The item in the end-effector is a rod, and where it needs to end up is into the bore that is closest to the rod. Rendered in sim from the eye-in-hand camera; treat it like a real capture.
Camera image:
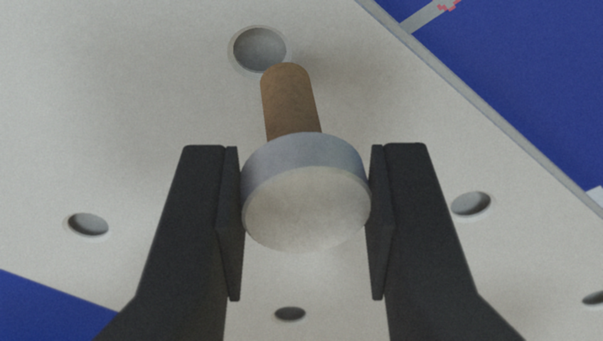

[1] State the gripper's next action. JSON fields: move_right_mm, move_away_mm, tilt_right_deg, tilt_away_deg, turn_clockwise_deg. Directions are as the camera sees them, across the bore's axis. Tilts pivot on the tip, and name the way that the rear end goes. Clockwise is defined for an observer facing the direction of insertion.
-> {"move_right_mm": -4.8, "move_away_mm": -3.0, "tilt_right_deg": -5, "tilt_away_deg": 0, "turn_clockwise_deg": 0}
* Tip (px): (284, 83)
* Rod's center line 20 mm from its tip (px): (298, 157)
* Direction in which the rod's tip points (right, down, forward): [-0.13, -0.71, 0.69]
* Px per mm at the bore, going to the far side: 4.5
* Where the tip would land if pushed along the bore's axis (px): (284, 67)
